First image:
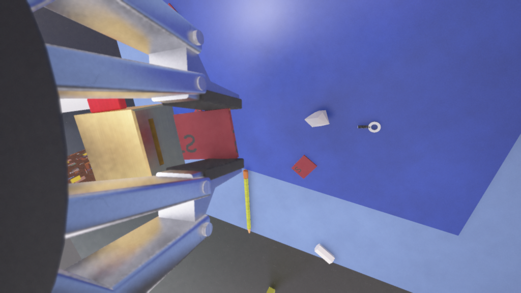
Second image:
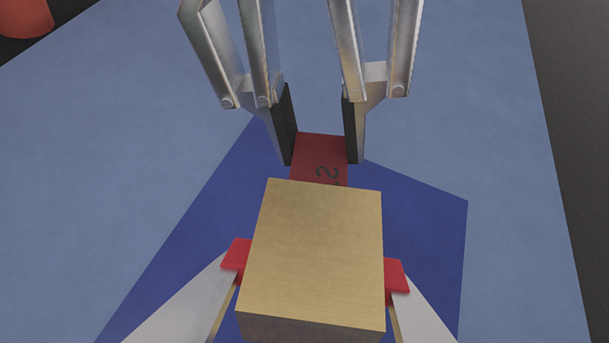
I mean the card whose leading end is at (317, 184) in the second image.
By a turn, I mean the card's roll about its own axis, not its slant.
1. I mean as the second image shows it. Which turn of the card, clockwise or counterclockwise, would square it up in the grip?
counterclockwise

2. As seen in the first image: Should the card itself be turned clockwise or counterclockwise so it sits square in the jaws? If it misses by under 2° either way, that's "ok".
clockwise

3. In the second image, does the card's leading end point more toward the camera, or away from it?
toward
